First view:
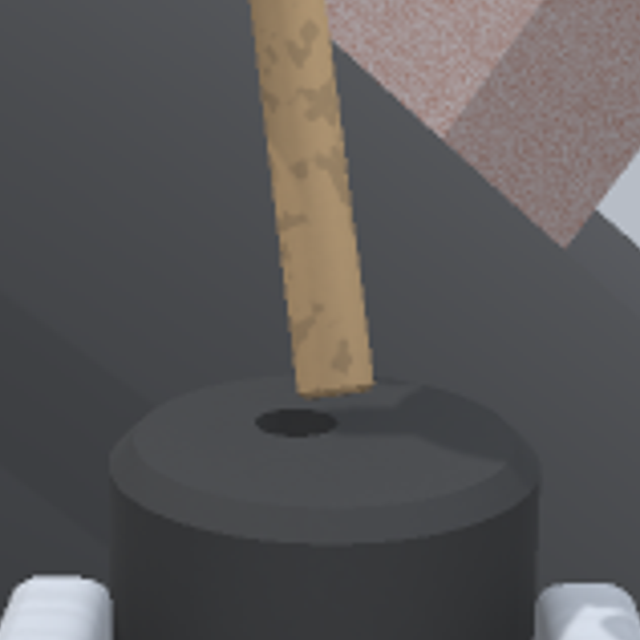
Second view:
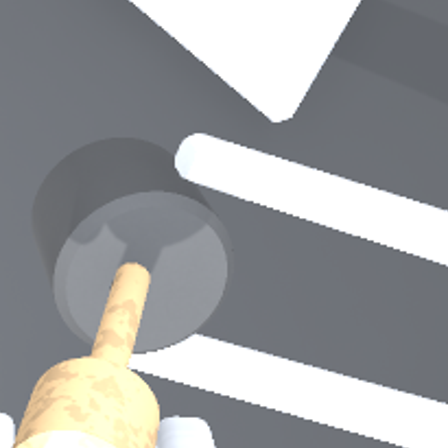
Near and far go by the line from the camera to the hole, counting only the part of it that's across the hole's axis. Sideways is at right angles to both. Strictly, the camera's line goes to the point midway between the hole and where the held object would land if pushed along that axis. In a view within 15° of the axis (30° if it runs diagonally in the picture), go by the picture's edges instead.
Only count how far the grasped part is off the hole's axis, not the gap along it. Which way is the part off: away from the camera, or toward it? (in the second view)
toward
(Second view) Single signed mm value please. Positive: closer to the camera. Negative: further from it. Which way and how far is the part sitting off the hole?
3
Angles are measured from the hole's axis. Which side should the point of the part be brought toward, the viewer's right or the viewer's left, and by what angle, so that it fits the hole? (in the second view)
The viewer's left, 19.6°
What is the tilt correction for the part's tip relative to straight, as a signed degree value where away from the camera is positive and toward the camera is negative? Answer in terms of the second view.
-9.4°
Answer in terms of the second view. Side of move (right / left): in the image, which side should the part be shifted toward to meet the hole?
Left
